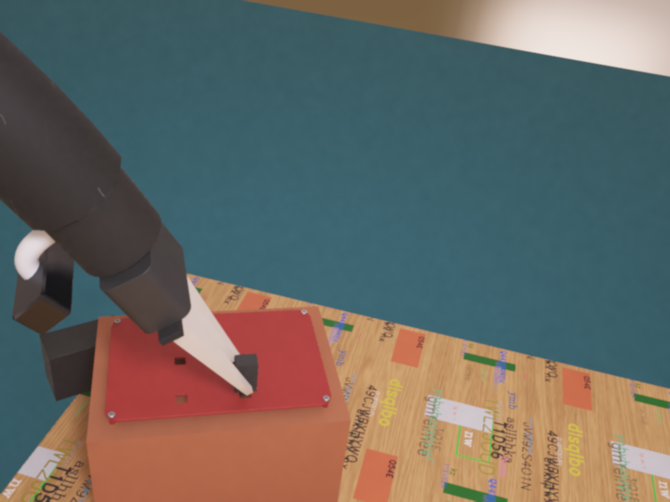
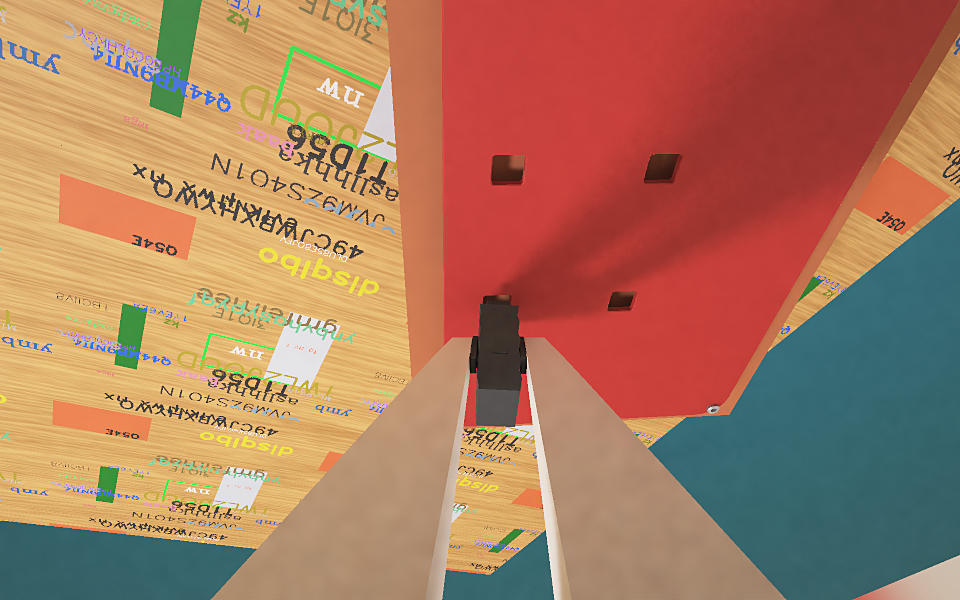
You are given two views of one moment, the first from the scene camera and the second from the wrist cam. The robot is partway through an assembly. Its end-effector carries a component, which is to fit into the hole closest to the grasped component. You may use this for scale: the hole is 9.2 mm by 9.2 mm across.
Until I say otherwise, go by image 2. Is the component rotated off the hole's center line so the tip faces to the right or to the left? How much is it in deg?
6° right

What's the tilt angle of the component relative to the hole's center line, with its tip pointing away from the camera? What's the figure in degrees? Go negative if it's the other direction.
2

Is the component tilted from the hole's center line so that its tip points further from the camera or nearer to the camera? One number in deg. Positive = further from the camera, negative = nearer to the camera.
2

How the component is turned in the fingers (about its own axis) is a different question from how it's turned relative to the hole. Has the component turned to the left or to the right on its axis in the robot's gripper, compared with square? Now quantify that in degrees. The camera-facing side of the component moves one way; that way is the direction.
4° right

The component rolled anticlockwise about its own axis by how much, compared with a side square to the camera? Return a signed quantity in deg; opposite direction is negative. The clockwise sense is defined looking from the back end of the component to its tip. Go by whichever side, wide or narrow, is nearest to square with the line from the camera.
-4
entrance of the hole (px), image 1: (245, 393)
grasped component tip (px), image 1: (244, 392)
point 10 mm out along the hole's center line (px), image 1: (245, 385)
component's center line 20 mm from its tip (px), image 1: (245, 376)
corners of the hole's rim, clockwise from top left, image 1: (238, 390), (250, 389), (251, 397), (240, 398)
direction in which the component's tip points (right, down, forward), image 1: [-0.11, 0.75, 0.65]
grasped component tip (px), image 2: (497, 309)
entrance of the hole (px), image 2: (496, 305)
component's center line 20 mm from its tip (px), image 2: (497, 352)
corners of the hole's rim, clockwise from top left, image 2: (483, 296), (511, 295), (508, 314), (482, 315)
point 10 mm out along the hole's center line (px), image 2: (500, 326)
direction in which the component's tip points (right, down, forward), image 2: [0.02, -0.67, 0.74]
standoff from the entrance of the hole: 0.2 cm
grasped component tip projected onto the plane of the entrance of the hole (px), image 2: (497, 305)
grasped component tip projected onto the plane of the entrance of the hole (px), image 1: (244, 393)
